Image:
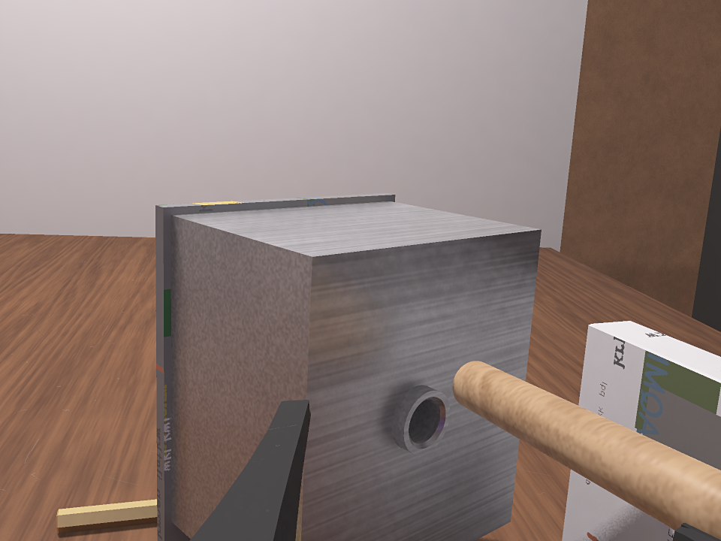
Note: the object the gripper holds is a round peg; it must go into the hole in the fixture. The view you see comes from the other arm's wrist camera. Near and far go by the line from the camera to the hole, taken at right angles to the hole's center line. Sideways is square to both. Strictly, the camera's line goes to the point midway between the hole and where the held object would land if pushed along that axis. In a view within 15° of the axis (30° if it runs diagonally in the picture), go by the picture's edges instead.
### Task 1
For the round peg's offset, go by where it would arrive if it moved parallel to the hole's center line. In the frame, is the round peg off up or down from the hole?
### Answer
up

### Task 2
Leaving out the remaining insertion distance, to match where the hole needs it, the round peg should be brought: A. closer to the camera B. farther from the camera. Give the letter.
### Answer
B

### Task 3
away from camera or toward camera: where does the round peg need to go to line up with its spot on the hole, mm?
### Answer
away from camera, 6.7 mm

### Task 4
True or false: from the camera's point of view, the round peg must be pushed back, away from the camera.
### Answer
True

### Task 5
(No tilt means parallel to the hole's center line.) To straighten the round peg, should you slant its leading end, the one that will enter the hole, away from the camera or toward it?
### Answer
toward

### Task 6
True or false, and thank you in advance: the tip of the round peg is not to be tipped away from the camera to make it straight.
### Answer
True
